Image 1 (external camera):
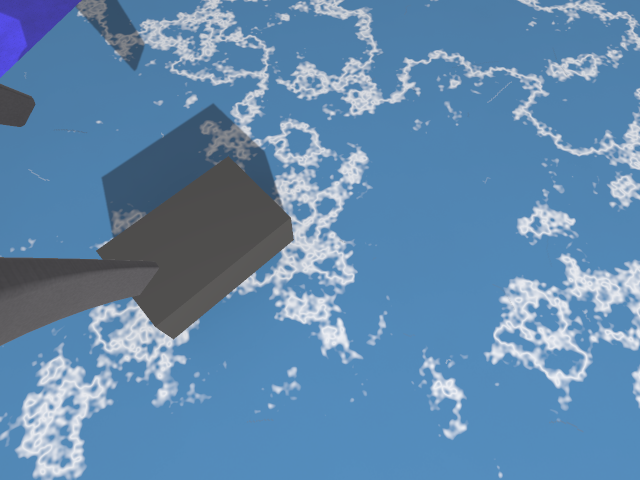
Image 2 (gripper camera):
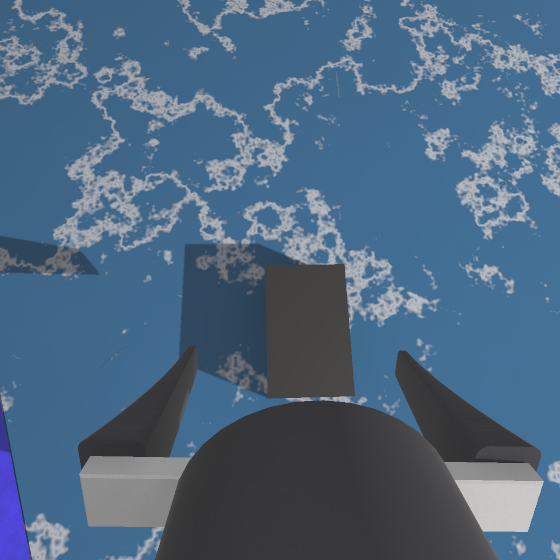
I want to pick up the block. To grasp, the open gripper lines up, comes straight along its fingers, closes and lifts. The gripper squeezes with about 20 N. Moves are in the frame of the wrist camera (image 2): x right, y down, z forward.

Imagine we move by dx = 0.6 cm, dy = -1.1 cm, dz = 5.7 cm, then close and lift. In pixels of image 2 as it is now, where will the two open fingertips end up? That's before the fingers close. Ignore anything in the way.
(232, 315) and (374, 318)

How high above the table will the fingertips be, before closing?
1.9 cm

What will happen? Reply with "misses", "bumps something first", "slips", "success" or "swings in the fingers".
success

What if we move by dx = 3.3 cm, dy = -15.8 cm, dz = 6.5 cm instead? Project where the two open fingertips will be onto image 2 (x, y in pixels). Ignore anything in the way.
(283, 46) and (419, 51)

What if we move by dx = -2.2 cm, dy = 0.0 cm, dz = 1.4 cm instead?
(151, 351) and (333, 355)
